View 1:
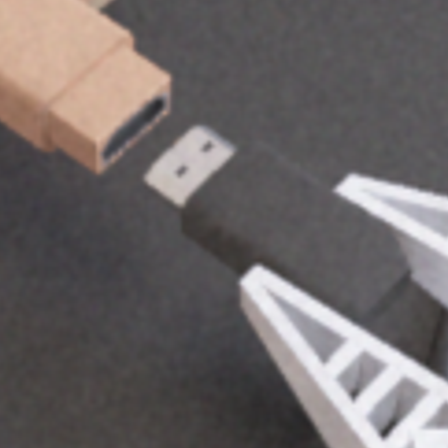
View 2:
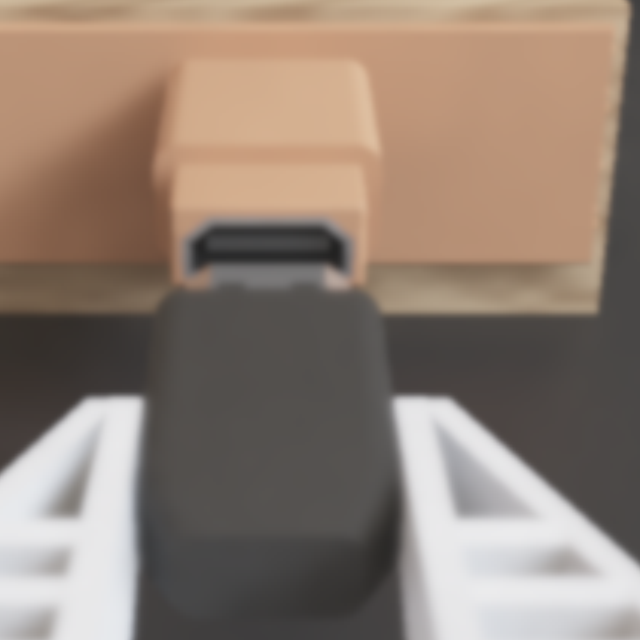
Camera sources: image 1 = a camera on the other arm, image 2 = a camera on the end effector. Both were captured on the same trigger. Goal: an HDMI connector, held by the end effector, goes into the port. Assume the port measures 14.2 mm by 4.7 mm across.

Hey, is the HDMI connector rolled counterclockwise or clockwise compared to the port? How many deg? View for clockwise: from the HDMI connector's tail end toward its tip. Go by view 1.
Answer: 0 deg
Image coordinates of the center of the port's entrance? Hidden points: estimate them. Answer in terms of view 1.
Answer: [134, 126]
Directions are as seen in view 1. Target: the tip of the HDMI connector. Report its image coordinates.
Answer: [173, 153]
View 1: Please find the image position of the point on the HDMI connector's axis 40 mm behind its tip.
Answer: [376, 296]
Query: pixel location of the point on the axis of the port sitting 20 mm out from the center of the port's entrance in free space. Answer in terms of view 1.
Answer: [231, 193]
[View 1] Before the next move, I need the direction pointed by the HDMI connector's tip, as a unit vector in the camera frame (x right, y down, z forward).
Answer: [-0.75, -0.57, 0.33]
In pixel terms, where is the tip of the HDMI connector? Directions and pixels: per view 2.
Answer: [268, 287]
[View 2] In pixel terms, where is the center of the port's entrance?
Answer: [268, 247]
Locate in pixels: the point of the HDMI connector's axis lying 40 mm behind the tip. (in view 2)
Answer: [268, 563]
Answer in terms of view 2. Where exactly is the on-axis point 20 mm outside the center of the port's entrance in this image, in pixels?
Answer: [268, 350]
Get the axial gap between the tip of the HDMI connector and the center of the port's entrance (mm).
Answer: 8 mm
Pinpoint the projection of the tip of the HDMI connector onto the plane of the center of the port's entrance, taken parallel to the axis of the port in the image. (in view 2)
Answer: [268, 247]
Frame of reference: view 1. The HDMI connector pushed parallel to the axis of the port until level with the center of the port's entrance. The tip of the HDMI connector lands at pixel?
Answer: [134, 126]
